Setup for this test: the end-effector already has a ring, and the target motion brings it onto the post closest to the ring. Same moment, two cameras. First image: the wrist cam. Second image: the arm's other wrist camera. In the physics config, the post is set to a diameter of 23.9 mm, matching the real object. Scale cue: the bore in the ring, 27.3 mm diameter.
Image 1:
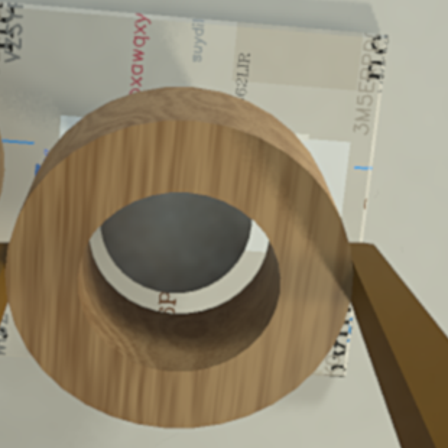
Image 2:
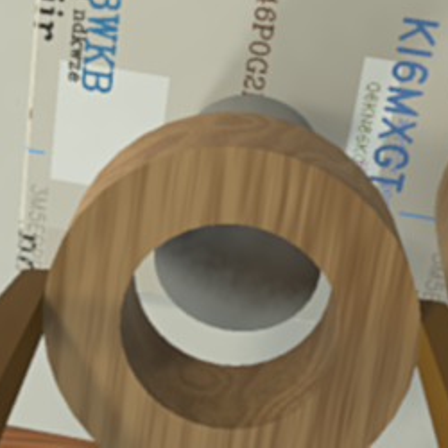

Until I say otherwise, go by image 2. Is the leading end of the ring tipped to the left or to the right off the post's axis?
left

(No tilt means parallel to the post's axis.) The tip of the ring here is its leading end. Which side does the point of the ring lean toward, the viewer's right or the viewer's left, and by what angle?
The viewer's left, 2°

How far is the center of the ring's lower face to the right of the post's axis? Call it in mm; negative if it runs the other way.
0

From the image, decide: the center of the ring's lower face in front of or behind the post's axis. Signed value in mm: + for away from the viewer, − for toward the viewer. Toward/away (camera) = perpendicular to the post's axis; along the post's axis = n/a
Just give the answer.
-1

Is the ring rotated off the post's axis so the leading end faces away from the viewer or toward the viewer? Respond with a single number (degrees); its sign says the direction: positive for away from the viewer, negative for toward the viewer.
11

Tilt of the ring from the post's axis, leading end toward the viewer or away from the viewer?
away
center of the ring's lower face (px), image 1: (179, 234)
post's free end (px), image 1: (176, 220)
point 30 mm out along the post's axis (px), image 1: (185, 279)
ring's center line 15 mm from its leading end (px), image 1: (179, 282)
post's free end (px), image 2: (236, 262)
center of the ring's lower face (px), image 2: (232, 274)
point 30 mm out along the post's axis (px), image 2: (217, 409)
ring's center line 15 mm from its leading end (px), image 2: (229, 324)
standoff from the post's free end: 5 mm
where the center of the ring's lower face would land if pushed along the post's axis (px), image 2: (235, 255)
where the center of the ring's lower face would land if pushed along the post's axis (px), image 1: (177, 227)

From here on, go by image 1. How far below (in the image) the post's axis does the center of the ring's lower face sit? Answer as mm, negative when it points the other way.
1
